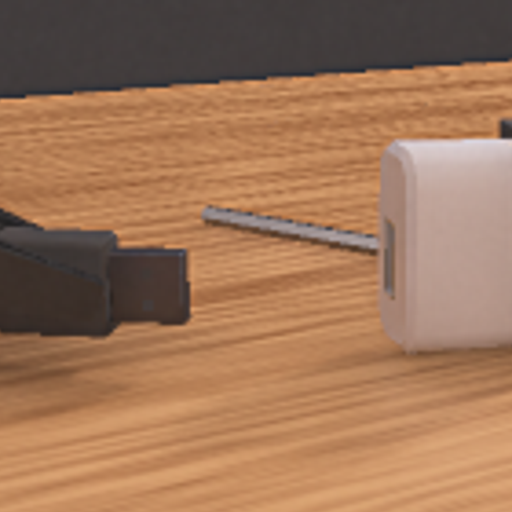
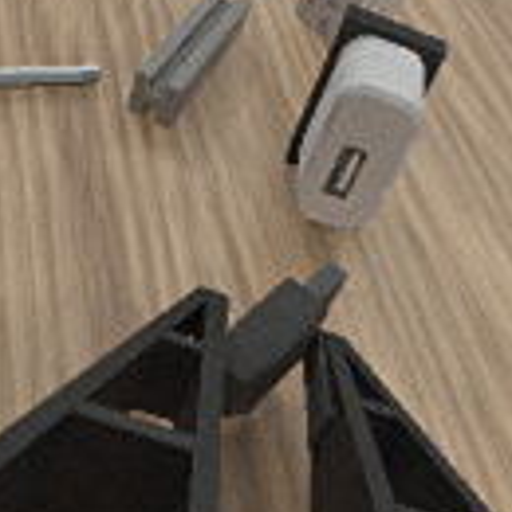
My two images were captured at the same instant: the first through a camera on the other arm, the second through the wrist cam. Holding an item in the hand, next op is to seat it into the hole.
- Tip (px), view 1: (186, 287)
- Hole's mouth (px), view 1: (389, 259)
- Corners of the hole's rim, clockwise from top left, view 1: (385, 219), (394, 226), (393, 298), (385, 290)
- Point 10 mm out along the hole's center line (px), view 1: (332, 261)
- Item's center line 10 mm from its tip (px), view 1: (125, 284)
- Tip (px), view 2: (327, 288)
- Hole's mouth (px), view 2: (344, 172)
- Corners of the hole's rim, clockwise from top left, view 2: (345, 144), (368, 153), (344, 199), (322, 191)
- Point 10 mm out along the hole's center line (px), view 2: (341, 200)
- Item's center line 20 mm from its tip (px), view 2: (270, 342)
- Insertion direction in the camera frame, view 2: [0.13, -0.69, 0.71]
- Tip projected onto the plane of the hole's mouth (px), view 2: (340, 184)
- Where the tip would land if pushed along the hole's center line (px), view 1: (390, 276)

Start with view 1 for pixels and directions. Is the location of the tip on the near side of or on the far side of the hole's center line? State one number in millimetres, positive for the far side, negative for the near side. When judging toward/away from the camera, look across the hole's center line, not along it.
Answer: 0.6

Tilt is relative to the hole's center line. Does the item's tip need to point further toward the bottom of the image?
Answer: No

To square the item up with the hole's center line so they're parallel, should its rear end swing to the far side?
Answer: No
